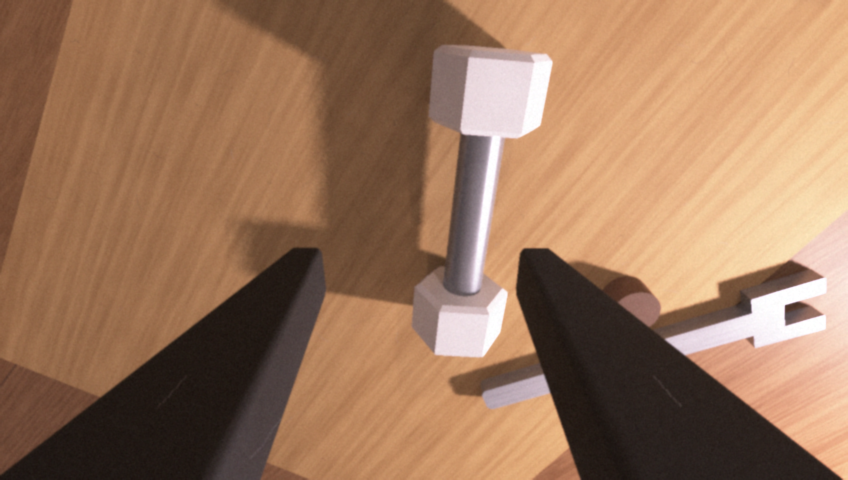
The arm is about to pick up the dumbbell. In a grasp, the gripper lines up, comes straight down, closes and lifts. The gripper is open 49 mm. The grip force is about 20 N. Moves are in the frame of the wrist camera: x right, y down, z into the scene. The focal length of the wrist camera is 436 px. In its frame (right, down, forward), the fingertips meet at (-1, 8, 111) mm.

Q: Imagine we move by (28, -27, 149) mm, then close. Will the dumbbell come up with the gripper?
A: Yes.
